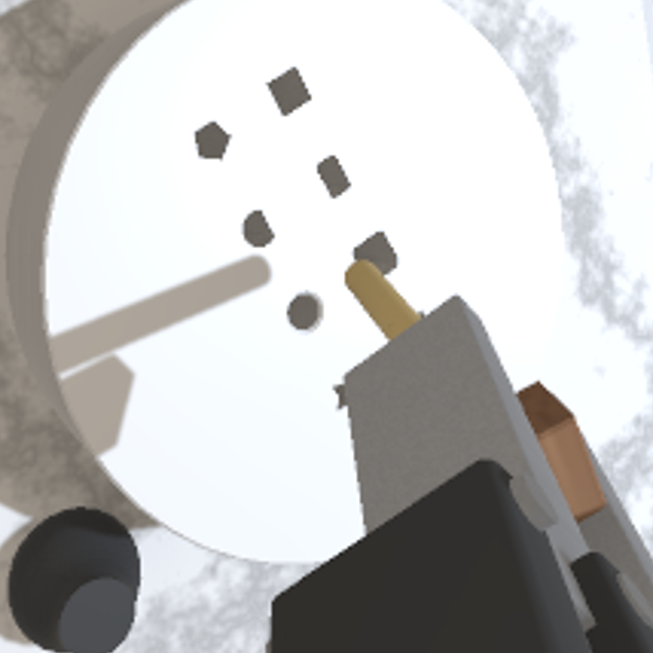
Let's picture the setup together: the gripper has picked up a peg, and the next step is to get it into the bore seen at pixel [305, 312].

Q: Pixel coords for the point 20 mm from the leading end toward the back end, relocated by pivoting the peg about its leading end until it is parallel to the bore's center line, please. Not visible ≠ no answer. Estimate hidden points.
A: (421, 291)
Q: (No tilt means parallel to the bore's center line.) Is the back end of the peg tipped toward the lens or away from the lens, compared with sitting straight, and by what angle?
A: Toward the lens, 6°
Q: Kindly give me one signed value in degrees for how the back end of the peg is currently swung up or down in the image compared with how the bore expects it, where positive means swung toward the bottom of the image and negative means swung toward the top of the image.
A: +19°
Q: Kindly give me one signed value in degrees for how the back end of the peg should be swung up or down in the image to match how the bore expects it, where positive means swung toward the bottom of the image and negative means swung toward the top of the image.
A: -19°
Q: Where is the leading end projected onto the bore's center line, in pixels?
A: (350, 328)
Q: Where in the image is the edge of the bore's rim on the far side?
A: (320, 316)
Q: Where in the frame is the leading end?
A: (360, 276)
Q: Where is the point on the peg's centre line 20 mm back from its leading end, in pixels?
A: (399, 322)
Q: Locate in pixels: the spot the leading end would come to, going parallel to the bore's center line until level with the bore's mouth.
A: (315, 264)
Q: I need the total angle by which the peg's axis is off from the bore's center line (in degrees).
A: 20°
